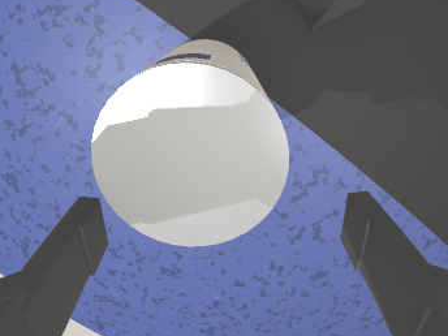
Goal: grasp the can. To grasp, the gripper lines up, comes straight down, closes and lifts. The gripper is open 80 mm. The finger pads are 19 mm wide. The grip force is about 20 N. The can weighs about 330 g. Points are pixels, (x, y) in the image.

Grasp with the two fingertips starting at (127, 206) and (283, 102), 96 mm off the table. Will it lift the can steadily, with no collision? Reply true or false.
true
